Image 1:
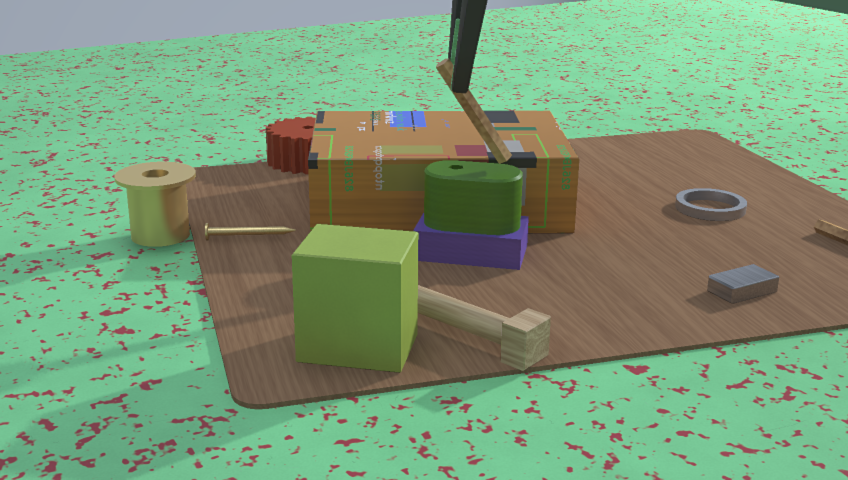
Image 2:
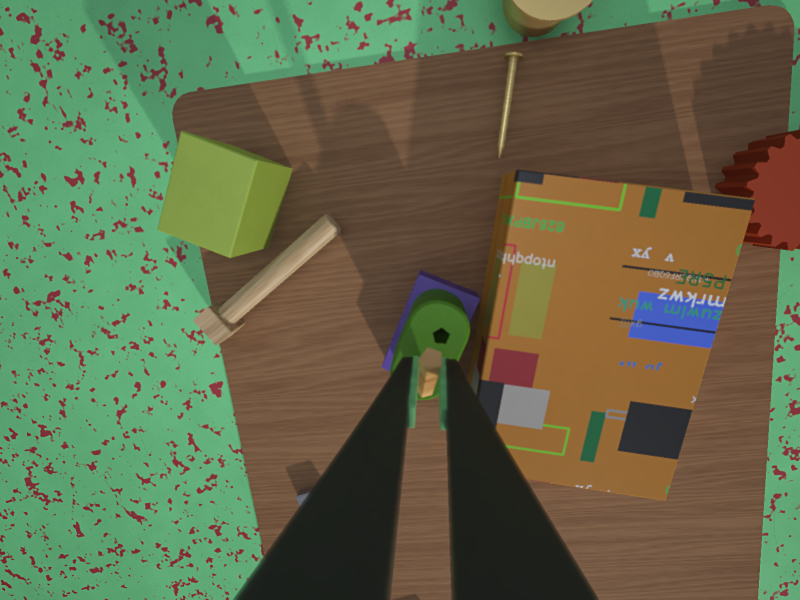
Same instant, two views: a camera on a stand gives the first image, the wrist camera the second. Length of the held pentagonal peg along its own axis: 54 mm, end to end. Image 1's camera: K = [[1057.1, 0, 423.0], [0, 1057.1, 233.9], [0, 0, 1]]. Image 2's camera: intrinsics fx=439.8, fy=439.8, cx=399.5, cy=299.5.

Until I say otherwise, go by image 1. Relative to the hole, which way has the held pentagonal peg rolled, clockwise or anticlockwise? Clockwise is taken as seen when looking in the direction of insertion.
anticlockwise
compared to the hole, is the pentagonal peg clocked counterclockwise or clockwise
counterclockwise
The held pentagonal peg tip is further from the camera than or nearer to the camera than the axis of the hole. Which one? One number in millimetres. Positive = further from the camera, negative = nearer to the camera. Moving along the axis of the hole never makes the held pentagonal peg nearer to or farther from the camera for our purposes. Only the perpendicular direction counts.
-1
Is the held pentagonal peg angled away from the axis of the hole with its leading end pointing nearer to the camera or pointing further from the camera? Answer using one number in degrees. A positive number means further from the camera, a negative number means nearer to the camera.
6
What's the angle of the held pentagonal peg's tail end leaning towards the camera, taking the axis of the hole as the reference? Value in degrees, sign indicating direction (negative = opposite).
6
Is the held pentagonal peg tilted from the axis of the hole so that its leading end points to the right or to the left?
right
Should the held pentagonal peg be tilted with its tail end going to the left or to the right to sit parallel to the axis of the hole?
right
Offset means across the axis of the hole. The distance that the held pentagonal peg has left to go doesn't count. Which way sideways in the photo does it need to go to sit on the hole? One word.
left
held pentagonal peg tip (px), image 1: (505, 158)
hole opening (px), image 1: (456, 167)
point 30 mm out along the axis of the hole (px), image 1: (457, 104)
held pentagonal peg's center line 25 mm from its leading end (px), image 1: (476, 115)
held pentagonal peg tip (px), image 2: (424, 389)
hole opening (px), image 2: (441, 336)
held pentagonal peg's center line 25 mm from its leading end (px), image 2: (427, 377)
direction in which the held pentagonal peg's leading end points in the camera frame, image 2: [0.02, 0.36, 0.93]
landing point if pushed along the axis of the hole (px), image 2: (424, 384)
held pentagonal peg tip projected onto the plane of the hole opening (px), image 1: (504, 169)
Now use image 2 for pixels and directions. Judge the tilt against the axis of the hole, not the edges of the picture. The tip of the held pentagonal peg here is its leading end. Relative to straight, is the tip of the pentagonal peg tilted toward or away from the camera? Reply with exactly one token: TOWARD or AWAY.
AWAY
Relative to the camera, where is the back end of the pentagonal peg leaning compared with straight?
Toward the camera
